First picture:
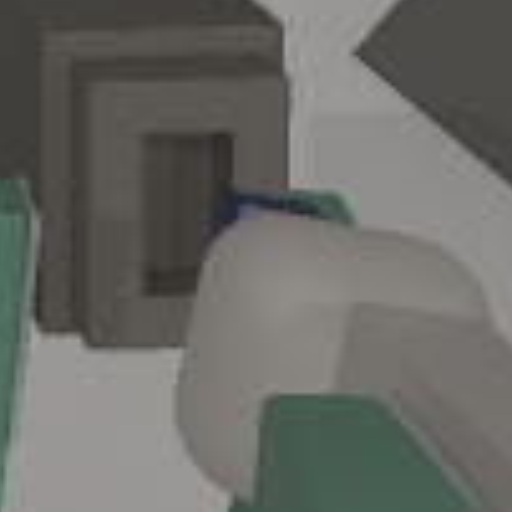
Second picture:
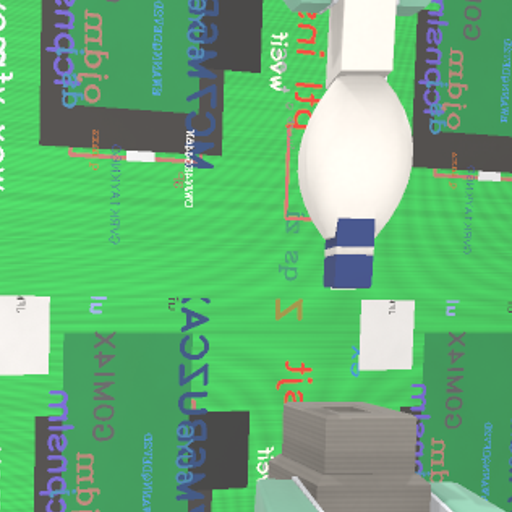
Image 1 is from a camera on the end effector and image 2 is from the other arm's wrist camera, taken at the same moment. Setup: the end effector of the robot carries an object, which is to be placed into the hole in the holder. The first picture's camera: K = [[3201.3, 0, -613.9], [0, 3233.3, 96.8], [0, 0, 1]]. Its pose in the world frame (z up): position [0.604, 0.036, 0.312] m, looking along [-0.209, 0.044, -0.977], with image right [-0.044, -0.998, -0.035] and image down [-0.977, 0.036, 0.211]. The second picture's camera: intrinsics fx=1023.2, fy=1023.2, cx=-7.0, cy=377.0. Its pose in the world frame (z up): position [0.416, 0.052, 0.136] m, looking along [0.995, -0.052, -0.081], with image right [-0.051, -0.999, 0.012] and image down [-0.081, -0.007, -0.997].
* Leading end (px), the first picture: (247,275)
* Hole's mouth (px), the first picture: (189,217)
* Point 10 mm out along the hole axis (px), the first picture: (224,260)
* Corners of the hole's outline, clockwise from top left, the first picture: (145,137), (235,134), (233,296), (145,298)
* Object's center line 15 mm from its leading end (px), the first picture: (317,353)
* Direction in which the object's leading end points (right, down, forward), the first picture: [0.02, -0.21, 0.98]
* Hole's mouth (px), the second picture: (346,408)
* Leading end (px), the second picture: (346,287)
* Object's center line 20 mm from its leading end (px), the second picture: (354,140)
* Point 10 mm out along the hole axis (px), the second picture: (348,335)
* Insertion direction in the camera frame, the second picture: [0.00, 1.00, 0.08]
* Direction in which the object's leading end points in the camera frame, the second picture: [-0.03, 1.00, 0.08]
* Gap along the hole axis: 16.6 mm
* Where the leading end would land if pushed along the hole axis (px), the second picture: (342,407)
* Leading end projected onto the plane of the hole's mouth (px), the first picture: (187,202)
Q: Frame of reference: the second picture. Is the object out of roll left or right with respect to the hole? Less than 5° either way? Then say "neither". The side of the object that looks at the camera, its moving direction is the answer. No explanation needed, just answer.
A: Left
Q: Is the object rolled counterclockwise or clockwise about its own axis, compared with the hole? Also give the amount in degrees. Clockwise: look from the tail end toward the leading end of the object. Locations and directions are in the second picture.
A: 12° clockwise
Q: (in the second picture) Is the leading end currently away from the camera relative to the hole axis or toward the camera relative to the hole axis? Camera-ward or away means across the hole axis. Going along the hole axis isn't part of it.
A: Away
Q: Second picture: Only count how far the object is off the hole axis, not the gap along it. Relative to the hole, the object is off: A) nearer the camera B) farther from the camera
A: B
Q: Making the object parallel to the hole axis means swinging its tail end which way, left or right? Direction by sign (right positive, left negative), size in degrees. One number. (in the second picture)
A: -1
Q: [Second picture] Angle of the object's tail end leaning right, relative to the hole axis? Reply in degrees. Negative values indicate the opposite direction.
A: 1
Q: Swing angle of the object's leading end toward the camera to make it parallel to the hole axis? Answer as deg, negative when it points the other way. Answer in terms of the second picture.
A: 0
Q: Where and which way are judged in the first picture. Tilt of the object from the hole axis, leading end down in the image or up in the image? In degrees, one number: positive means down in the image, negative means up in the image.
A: 0
